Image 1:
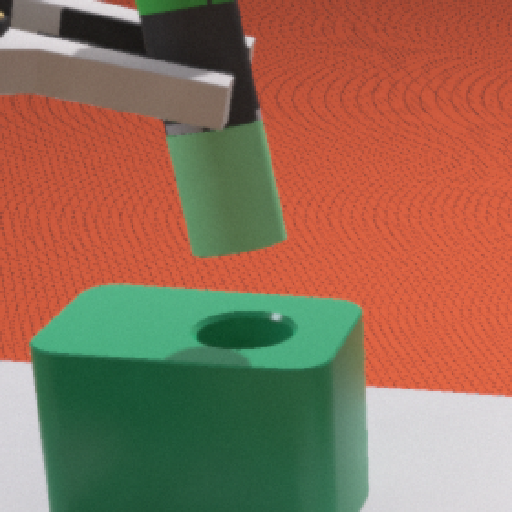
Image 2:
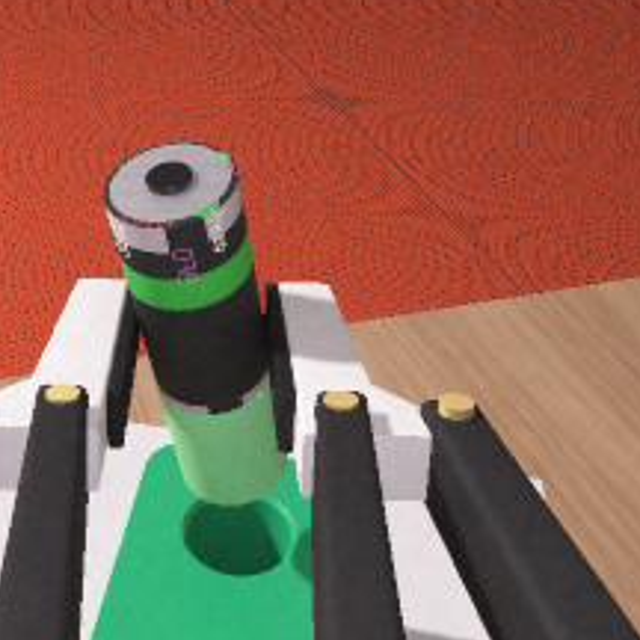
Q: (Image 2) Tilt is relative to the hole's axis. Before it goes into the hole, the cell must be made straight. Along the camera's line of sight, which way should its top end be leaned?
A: Away from the camera
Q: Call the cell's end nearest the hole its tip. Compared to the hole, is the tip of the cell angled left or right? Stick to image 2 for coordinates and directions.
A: Right.
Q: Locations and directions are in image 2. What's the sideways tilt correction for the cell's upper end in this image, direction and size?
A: Right, 10°
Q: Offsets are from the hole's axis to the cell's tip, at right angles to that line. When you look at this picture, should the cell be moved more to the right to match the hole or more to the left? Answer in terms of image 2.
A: right
